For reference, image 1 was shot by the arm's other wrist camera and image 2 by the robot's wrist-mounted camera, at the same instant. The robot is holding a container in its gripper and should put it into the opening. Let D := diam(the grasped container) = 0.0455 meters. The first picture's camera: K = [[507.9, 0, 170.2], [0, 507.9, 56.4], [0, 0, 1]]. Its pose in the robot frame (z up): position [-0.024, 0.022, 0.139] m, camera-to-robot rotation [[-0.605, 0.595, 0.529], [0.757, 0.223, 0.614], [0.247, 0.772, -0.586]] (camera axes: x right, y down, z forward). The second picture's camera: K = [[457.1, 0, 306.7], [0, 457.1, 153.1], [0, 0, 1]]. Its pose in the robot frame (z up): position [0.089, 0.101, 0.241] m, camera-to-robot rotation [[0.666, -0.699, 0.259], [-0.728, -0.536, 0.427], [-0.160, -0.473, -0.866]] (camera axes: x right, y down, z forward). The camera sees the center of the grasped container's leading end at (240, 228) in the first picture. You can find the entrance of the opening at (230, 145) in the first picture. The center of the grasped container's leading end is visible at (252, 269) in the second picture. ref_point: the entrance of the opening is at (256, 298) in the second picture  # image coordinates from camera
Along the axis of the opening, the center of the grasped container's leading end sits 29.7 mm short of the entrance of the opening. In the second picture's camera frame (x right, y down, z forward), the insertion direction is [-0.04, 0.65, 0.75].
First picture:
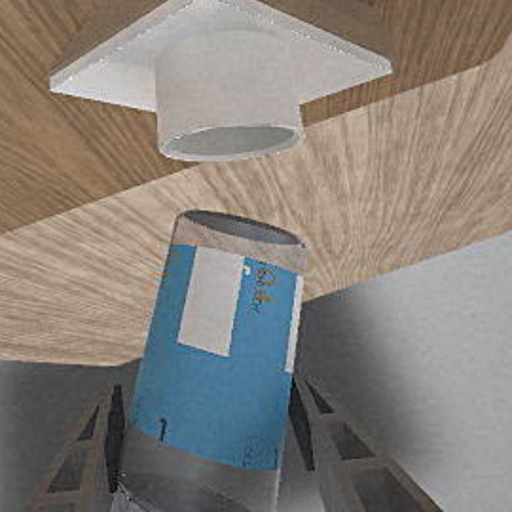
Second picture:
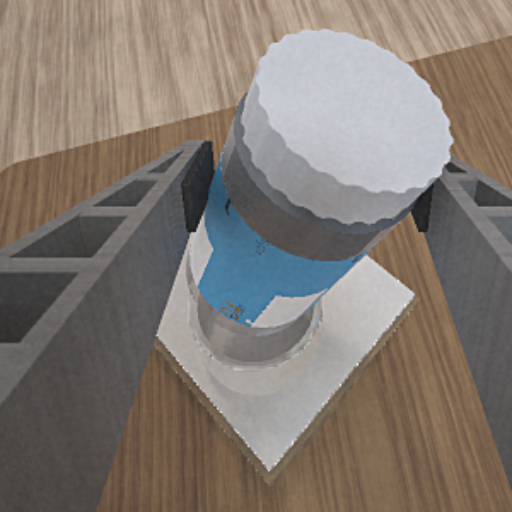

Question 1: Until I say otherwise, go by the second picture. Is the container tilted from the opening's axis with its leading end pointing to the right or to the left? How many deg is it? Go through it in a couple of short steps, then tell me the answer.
Leading end at (252, 269)
50 mm back along its center line: (298, 197)
If it were straight, that would be at (242, 182)
The difference has a component of 53.9 px to the right
At about 3.78 px/mm, that's 53.9 / 3.78 = 14.3 mm
Its tail end leans asin(14.3 / 50) = 17° that way, so its leading end points to the left
So: left, 17°

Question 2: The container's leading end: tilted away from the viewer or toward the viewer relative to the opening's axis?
away

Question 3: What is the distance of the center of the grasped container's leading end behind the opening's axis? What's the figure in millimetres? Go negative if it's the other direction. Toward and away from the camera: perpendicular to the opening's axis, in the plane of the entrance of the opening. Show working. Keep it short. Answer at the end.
The second picture: leading end at (252, 269), opening at (256, 298)
The first picture: leading end at (240, 228), opening at (230, 145)
Let g be the gap along the axis, d the offset away from the second picture's camera, and s the offset to the right in the second picture
s ≈ -0.4 mm
In the second picture it looks 9.8 mm out along the axis: 0.4 g + 0.92 d = 9.8
In the first picture it looks 28.3 mm out along the axis: 0.97 g + 0.24 d + 0.02 s = 28.3
Solving: g = 29.7 mm, d = -2.3 mm
So: -2.3
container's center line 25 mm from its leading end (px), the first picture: (226, 306)
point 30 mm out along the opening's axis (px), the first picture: (240, 229)
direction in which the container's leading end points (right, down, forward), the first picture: [0.24, -0.87, 0.43]
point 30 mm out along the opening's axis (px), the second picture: (252, 263)
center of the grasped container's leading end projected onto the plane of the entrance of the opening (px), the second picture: (255, 304)
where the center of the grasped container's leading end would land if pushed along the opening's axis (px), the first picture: (231, 144)

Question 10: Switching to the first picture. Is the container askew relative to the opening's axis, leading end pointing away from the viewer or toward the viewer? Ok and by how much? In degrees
away, 5°

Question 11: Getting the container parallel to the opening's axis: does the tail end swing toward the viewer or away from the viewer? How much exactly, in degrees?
away, 5°
